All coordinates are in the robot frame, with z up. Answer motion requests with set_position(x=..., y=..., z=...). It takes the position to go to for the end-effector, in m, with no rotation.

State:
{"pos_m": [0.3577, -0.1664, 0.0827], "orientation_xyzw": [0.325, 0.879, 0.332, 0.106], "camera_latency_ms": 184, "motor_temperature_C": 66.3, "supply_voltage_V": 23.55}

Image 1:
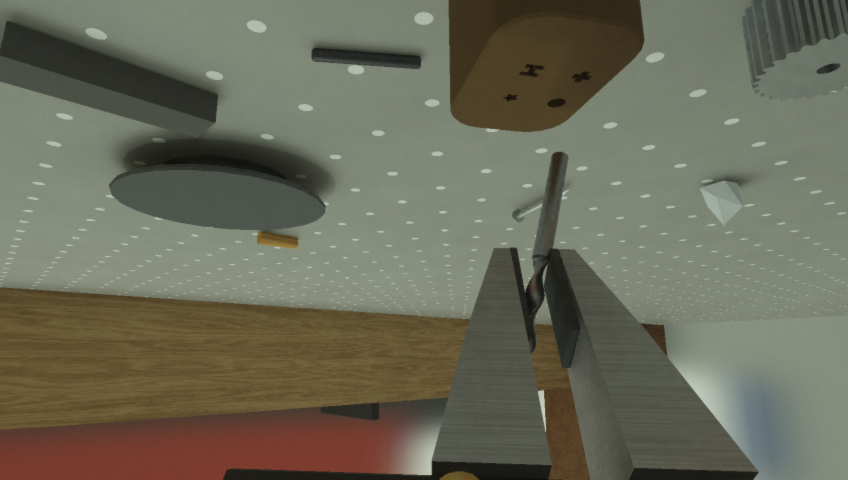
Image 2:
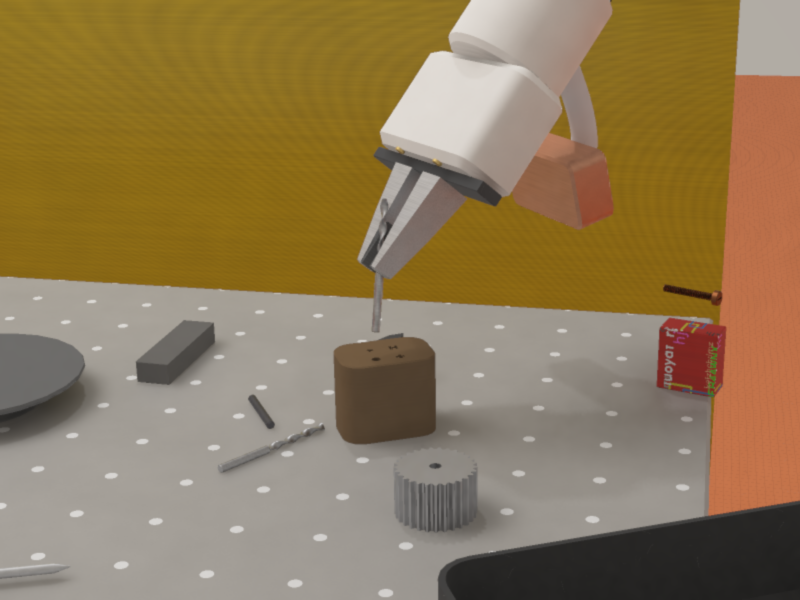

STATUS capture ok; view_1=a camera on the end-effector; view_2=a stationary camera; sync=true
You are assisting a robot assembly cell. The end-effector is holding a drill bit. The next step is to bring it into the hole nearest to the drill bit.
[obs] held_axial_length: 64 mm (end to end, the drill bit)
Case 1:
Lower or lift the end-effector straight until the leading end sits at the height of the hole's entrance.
set_position(x=0.3577, y=-0.1664, z=0.0687)
